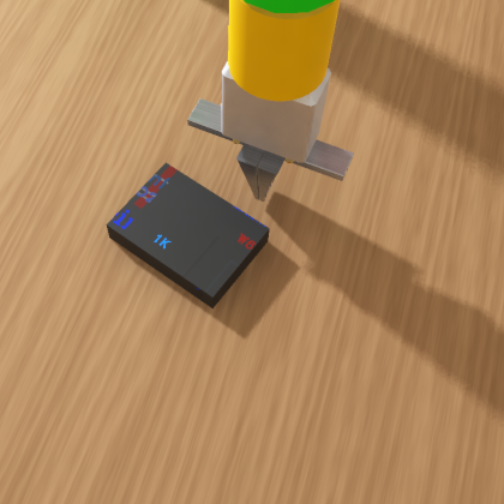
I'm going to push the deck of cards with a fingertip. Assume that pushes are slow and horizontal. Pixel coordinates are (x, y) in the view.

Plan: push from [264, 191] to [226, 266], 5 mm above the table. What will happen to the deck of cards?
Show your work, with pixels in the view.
In the view, it goes mostly down.
The center of mass is at [188, 233].
The push's line passes right of the center of mass.
Pushing down, right of the center of mass, turns it clockwise.
Answer: It slides, and turns clockwise by about 40° (seen from above).
